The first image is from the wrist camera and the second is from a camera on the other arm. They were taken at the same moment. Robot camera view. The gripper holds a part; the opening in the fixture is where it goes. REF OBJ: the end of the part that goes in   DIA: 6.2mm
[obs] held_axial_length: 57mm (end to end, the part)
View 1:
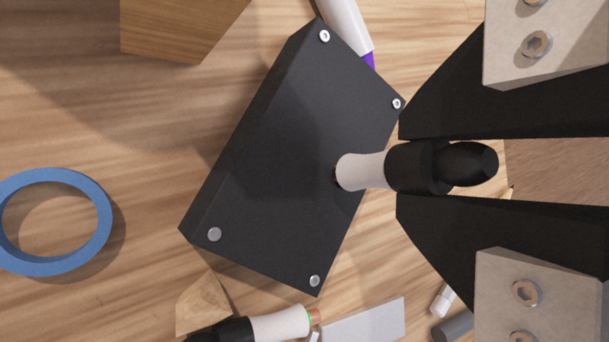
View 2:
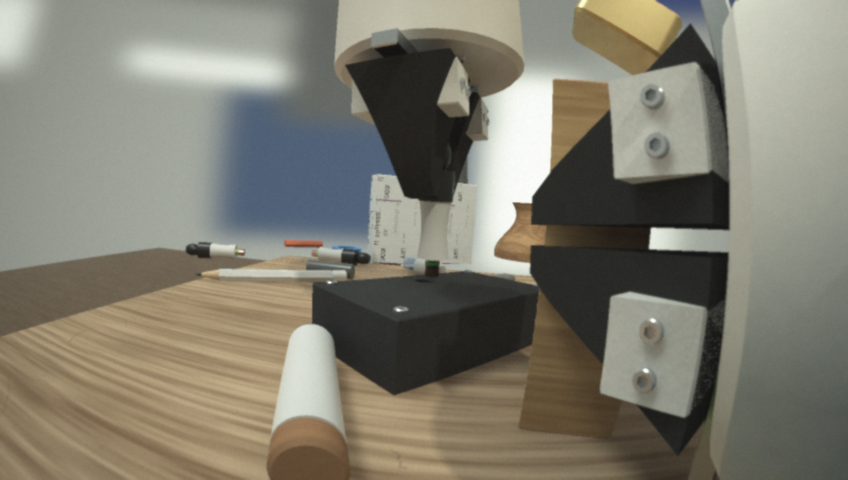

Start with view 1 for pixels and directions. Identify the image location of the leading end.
(337, 173)

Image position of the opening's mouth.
(342, 179)

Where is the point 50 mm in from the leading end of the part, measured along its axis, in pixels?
(461, 164)

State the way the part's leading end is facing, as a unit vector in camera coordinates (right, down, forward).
[-0.49, 0.05, 0.87]

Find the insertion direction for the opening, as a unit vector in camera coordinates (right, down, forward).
[-0.49, -0.03, 0.87]

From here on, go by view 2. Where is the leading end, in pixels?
(431, 275)

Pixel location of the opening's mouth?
(423, 281)

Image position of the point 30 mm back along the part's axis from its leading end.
(435, 204)

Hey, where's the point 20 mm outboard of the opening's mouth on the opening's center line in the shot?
(426, 235)

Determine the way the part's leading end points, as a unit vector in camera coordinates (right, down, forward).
[-0.04, 0.99, 0.15]

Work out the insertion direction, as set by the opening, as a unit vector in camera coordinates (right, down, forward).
[-0.07, 0.99, 0.08]

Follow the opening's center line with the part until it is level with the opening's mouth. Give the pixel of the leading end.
(431, 283)

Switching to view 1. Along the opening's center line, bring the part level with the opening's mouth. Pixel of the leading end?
(333, 173)

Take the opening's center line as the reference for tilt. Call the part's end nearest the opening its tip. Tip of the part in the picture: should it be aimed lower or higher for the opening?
higher

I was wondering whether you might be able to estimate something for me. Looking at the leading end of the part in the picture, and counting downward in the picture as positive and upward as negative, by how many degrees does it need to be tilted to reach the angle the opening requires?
-5°

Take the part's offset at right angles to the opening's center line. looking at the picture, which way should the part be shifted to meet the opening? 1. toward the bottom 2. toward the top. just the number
1

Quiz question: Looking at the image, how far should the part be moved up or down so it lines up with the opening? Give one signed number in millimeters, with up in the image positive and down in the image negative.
-2 mm

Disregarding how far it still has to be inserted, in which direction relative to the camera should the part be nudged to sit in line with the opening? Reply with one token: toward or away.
away

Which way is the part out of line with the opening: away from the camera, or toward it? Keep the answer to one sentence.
It is out of line toward the camera.
